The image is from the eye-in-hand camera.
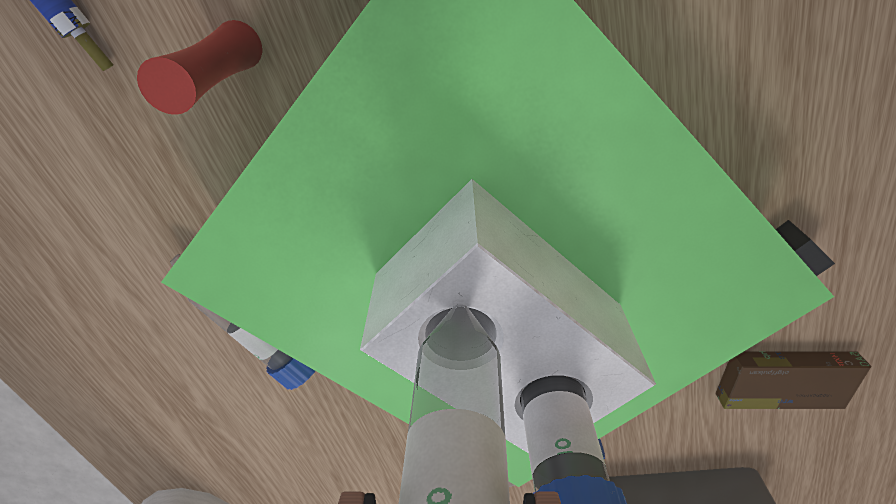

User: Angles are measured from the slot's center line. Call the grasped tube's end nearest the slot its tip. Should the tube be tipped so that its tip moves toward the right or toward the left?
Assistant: Its tip should move toward the left.
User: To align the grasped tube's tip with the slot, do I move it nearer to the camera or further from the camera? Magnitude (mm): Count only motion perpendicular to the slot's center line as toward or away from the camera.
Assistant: Further, 12 mm
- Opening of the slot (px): (460, 339)
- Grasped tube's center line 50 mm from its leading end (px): (455, 467)
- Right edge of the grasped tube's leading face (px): (469, 311)
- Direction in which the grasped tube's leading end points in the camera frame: [0.04, -0.54, 0.84]
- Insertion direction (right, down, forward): [0.00, -0.54, 0.84]
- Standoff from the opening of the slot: 1 mm
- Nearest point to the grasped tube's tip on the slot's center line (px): (460, 341)
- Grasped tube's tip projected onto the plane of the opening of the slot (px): (460, 309)
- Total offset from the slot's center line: 12 mm
